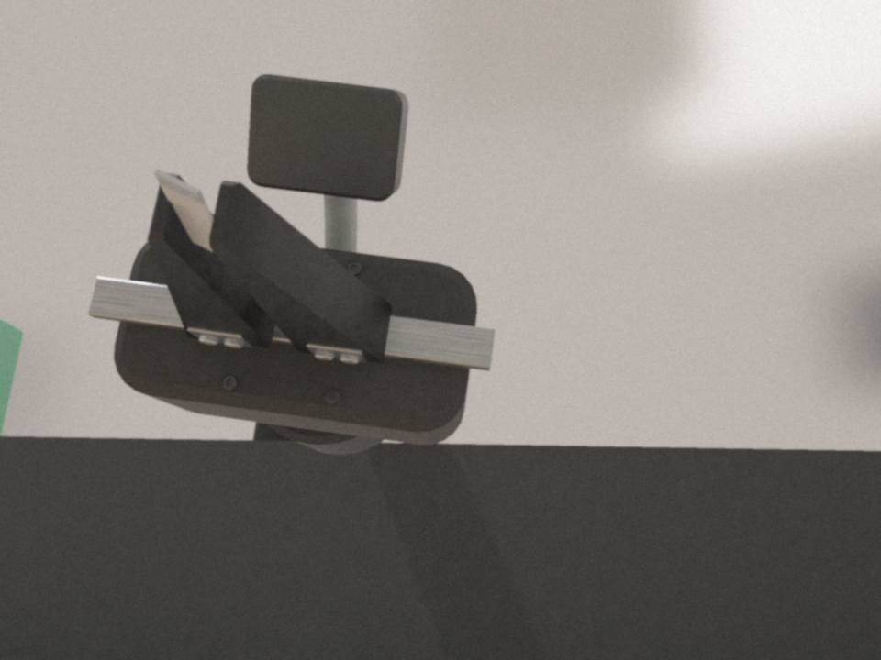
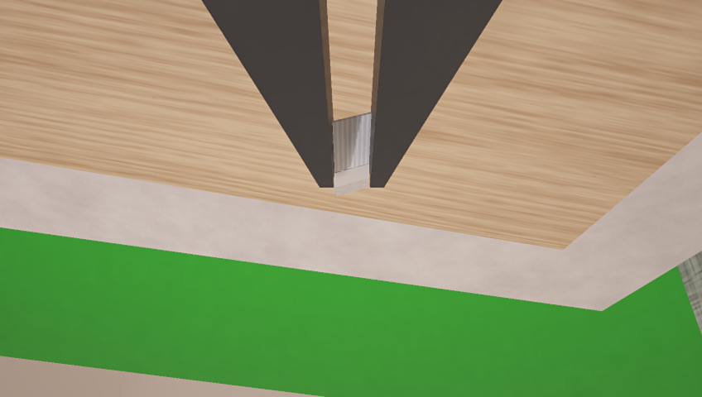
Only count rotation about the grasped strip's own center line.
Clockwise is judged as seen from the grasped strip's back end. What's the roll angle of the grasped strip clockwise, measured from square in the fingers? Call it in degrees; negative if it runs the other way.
-20
